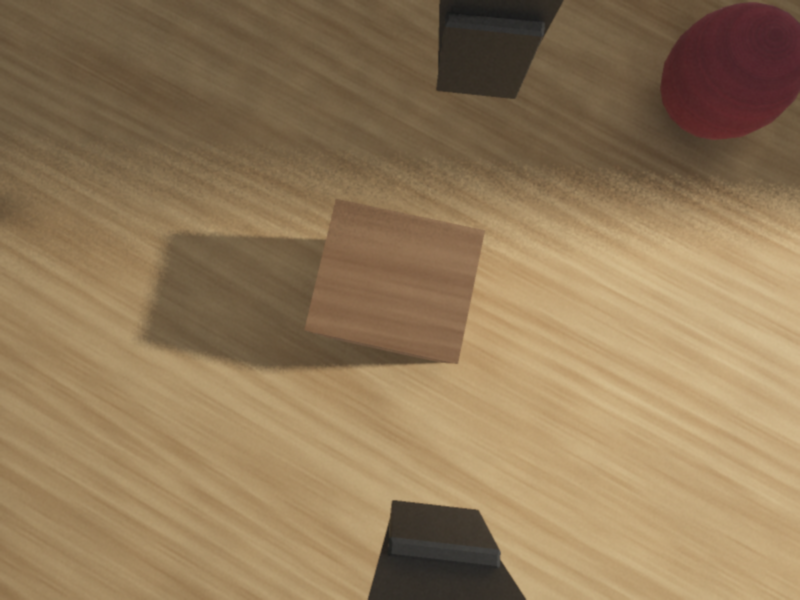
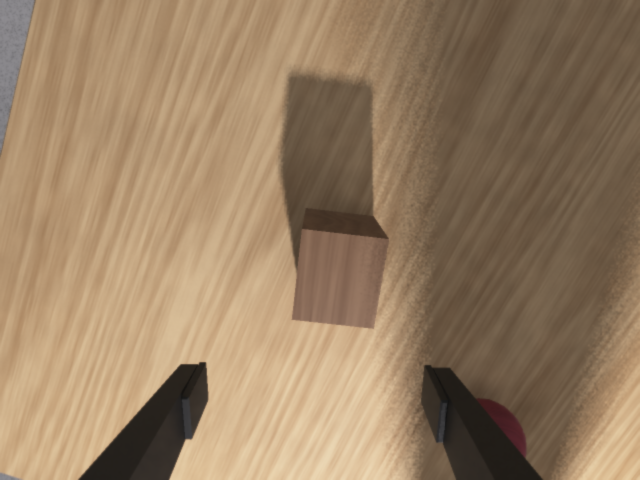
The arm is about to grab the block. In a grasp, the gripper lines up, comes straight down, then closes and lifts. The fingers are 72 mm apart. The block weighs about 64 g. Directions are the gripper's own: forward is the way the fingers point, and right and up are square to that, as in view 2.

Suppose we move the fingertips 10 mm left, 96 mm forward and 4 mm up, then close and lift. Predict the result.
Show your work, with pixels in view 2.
Open fingertips: [235, 272] and [362, 274]
Their height above the table: 22 mm
Way in: a finger hits the block at [372, 309].
Answer: A finger hits the block on the way in.

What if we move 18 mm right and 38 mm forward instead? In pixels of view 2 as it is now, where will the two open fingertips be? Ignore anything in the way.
[273, 328] and [441, 330]

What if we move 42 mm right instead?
[332, 382] and [545, 385]

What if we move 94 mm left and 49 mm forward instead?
[30, 312] and [189, 315]

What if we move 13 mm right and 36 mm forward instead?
[262, 329] and [432, 332]

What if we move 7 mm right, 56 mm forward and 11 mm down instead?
[256, 330] and [406, 333]
